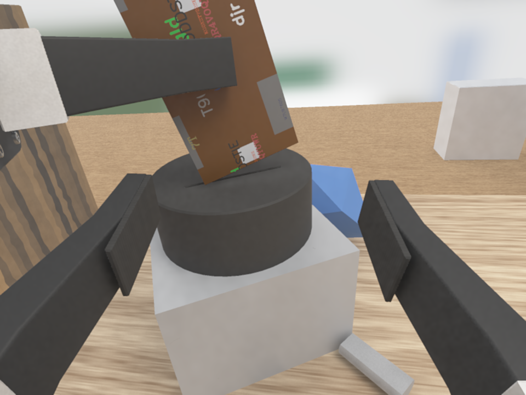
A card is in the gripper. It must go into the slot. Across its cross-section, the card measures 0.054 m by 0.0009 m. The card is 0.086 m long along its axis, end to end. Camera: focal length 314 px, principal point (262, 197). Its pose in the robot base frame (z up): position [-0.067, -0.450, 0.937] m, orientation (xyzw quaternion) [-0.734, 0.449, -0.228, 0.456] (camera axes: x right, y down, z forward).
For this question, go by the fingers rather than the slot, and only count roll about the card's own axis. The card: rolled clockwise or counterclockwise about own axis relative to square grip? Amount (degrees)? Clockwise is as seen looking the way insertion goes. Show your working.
Across its tip, its midline runs from (207, 183) to (295, 143)
Square in the fingers, that would run from (210, 187) to (290, 141)
So it's rolled about 13° clockwise
Final answer: Clockwise, 13°
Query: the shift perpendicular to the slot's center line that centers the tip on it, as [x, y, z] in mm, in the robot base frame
[-2.1, 10.8, 0.0]
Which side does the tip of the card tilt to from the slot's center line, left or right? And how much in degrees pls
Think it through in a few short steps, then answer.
Tip at (252, 163)
50 mm back along its center line: (213, 66)
If it were straight, that would be at (242, 59)
The difference has a component of 29.0 px left
At about 2.23 px/mm, that's 29.0 / 2.23 = 13.0 mm
Its tail end leans asin(13.0 / 50) = 15° that way, so its tip points right
Final answer: Right, 15°
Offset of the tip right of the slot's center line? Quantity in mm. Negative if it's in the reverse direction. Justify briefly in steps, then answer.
Tip at (252, 163), slot at (235, 176)
Gap along the axis ≈ 8.3 mm
Pushed straight in, it lands at (253, 177)
Its miss has a component of 18.5 px right
Scale that way ≈ 1.85 px/mm
Offset = 18.5 / 1.85 = 10.0 mm
Final answer: +10.0
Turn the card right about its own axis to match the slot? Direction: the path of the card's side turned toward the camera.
Yes
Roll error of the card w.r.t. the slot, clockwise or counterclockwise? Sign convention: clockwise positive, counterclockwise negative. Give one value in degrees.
+2
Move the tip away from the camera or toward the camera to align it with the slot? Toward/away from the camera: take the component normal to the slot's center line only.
Away
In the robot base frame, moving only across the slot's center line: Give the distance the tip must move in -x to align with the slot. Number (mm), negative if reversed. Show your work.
Move right ≈ -10.0 mm, along [0.58, -0.82, 0.00]
Move away from the camera ≈ 4.5 mm, along [0.82, 0.58, 0.00]
x: -10.0 × 0.58 + 4.5 × 0.82 = -2.1 mm
Final answer: +2.1
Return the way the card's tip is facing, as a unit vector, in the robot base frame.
[0.14, -0.22, -0.97]
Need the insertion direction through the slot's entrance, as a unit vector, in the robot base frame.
[0.00, 0.00, -1.00]
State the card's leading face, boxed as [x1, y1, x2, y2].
[207, 143, 296, 184]
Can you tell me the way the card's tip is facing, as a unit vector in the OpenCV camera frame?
[0.33, 0.82, 0.46]
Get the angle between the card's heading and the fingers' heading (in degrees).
75°
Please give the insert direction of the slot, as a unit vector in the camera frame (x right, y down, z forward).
[0.07, 0.87, 0.48]
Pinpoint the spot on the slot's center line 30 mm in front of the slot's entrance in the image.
(228, 122)
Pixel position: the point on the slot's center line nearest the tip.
(233, 162)
